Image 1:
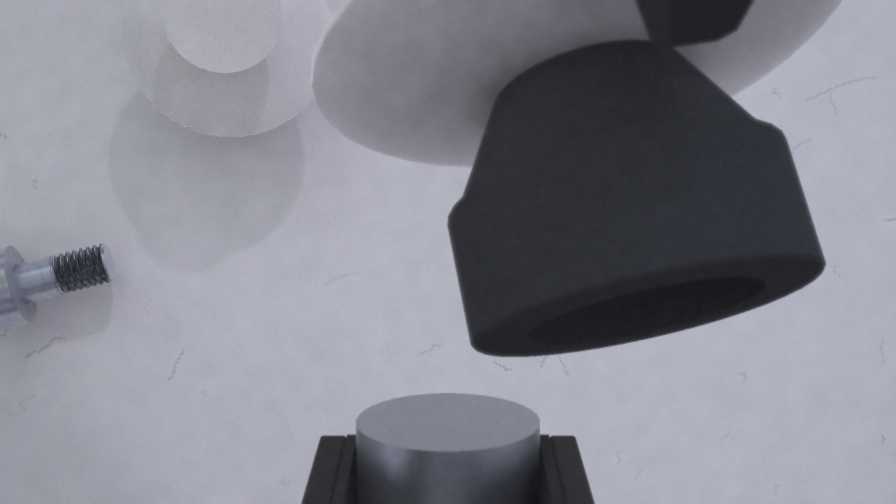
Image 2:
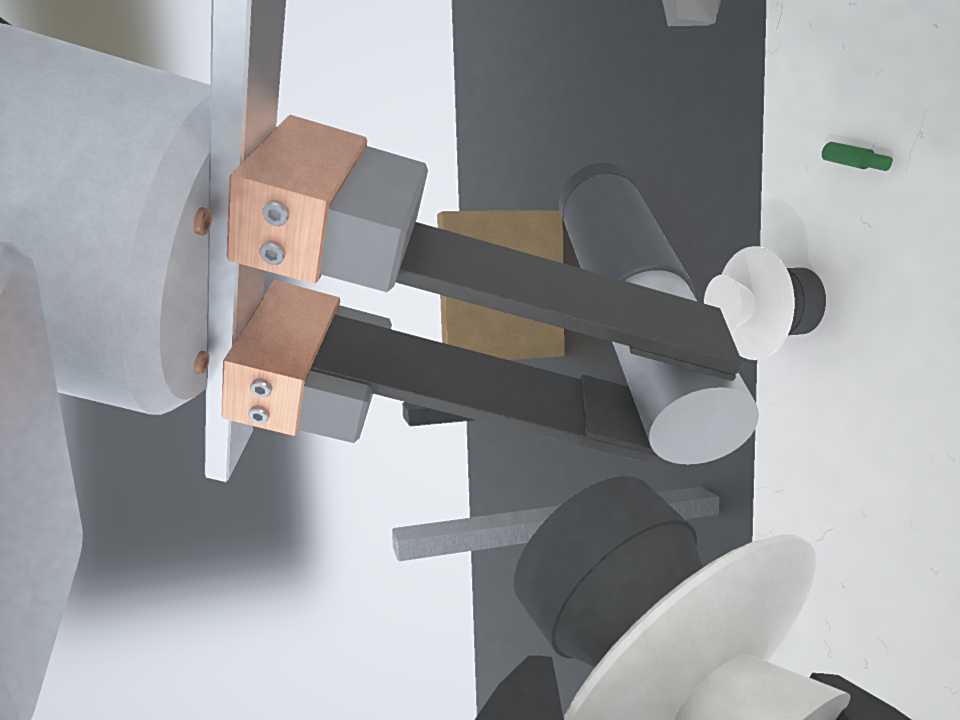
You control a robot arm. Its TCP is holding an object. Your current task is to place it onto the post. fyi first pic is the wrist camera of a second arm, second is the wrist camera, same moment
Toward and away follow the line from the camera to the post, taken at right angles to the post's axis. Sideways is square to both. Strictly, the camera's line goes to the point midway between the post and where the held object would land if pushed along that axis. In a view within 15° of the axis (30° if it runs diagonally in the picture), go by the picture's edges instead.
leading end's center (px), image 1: [643, 314]
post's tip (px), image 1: [448, 419]
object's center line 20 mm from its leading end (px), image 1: [597, 131]
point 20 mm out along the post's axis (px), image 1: [448, 264]
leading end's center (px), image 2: [585, 543]
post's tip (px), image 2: [703, 428]
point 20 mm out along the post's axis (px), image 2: [738, 503]
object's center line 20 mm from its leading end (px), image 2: [653, 621]
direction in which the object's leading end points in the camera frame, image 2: [-0.50, -0.50, 0.71]
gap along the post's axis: 18.6 mm
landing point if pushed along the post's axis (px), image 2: [569, 472]
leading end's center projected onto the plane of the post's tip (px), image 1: [638, 493]

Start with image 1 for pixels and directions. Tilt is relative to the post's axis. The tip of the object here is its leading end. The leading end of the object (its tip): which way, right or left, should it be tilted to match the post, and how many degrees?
Left, 13°

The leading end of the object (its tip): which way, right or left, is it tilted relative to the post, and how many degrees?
Right, 13°

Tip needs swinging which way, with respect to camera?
Away from the camera.

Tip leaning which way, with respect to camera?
Toward the camera.

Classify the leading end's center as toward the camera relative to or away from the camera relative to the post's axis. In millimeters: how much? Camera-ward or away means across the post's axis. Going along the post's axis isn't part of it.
toward, 21.8 mm

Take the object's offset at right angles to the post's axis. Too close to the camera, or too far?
Too close.

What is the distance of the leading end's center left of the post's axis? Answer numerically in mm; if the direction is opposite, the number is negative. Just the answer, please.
-21.6

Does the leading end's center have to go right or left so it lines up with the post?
left

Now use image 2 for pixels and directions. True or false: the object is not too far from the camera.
False
